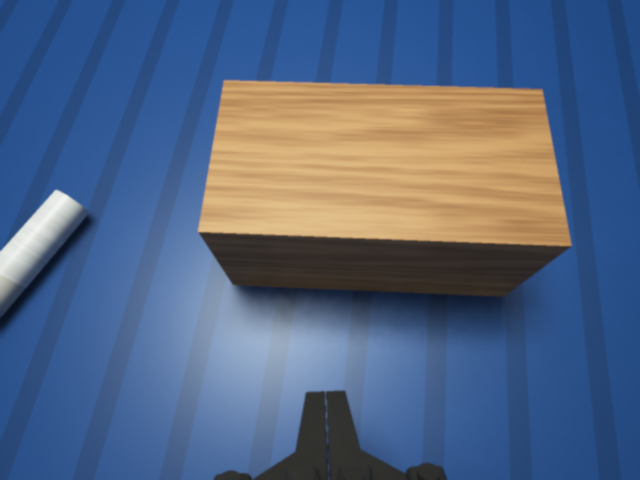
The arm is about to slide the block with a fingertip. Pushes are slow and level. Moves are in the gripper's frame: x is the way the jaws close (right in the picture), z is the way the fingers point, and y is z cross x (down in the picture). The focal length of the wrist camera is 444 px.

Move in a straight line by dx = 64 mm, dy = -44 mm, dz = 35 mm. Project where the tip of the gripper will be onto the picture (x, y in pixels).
[513, 221]

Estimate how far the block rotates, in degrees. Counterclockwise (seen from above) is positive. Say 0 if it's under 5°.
14

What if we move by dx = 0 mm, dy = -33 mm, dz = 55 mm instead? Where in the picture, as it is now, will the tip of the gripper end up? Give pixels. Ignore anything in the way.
[319, 241]

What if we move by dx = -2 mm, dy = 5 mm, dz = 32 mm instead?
[318, 364]

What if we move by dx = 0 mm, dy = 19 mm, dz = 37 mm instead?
[325, 390]

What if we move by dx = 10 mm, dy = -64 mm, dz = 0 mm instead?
[359, 181]

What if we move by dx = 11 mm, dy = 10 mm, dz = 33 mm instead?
[355, 374]

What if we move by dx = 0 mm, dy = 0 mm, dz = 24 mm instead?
[324, 364]

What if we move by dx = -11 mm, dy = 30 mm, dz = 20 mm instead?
[296, 450]
